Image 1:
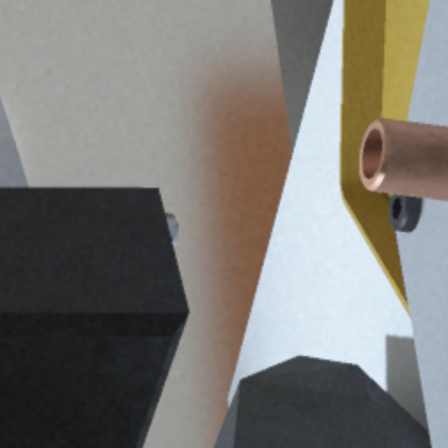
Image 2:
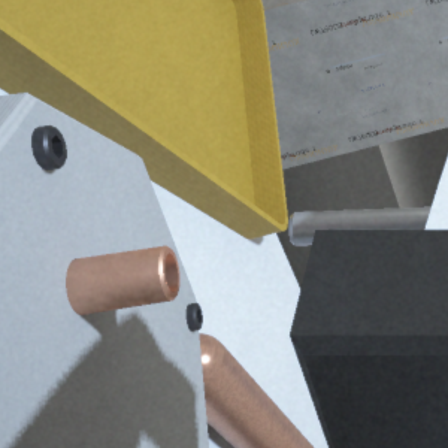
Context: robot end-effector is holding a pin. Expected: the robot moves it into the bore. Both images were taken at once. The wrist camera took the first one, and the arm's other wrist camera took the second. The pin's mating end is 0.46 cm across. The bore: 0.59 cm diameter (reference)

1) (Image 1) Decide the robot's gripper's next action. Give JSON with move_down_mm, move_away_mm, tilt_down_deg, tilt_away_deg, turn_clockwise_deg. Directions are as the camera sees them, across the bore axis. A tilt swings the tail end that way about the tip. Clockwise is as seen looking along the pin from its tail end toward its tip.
{"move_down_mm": -12.5, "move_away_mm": -4.1, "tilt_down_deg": 0, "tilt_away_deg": 6, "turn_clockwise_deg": 0}

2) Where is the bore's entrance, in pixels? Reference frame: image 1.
(371, 153)

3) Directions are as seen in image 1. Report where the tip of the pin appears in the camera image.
(174, 233)

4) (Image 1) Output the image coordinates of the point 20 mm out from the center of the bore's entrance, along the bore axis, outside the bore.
(191, 129)

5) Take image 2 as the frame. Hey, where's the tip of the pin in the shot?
(290, 229)

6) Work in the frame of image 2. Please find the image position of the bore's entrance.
(171, 272)

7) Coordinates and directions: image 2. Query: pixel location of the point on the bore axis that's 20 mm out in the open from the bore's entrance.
(307, 252)

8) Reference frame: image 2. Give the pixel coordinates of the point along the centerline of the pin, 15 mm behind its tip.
(401, 224)

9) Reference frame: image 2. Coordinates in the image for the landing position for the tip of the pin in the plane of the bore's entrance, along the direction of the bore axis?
(137, 251)

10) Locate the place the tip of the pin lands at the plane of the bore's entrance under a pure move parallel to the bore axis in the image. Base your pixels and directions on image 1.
(345, 259)
